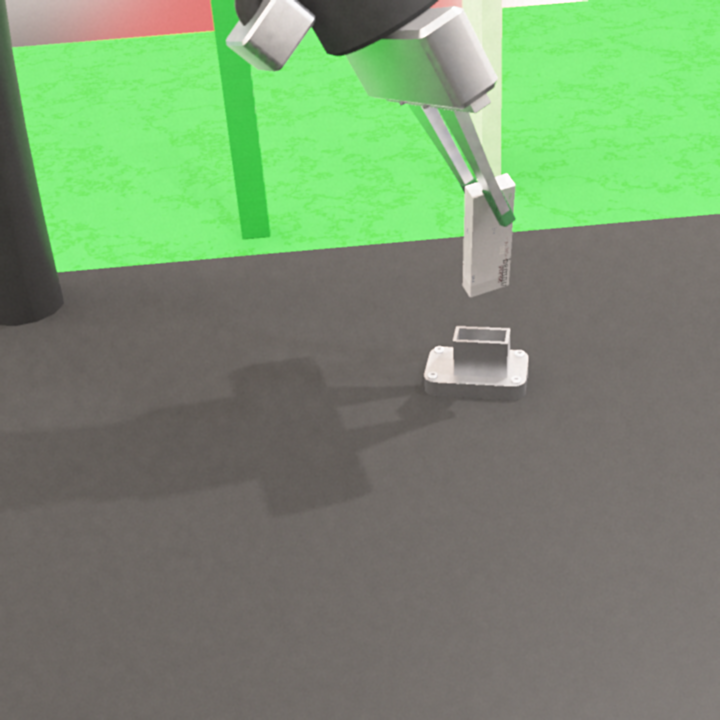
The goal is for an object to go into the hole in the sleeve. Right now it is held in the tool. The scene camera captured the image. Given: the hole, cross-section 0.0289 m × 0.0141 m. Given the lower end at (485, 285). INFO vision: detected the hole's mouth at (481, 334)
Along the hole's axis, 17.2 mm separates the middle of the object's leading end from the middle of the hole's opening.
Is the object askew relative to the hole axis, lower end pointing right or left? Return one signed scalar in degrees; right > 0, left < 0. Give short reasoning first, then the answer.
Lower end at (485, 285)
50 mm back along its center line: (488, 225)
If it were straight, that would be at (485, 210)
The difference has a component of 2.8 px right
At about 1.73 px/mm, that's 2.8 / 1.73 = 1.6 mm
Its tail end leans asin(1.6 / 50) = 2° that way, so its lower end points left
So: -2
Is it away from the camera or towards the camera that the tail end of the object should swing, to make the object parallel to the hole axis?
Away
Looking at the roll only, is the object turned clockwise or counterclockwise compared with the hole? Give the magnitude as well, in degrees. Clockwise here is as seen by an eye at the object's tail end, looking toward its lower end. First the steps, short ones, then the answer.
Across its lower end, its midline runs from (466, 291) to (504, 279)
Matched to the hole, that would run from (464, 283) to (506, 287)
So it's rolled about 31° counterclockwise
So: Counterclockwise, 31°
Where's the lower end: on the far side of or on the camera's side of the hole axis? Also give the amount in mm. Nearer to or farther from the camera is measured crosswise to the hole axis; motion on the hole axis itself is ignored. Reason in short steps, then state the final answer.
Lower end at (485, 285), hole at (481, 334)
Gap along the axis ≈ 17.2 mm
Pushed straight in, it lands at (485, 310)
Its miss has a component of 24.6 px away from the camera
Scale that way ≈ 0.81 px/mm
Offset = 24.6 / 0.81 = 30.4 mm
So: Far side, 30.4 mm
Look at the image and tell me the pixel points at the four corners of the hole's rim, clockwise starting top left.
(458, 327), (506, 329), (505, 341), (456, 339)
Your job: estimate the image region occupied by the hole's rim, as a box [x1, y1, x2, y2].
[456, 327, 506, 341]
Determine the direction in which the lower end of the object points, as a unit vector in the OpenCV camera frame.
[0.06, 0.64, 0.77]
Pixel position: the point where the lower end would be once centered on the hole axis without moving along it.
(481, 309)
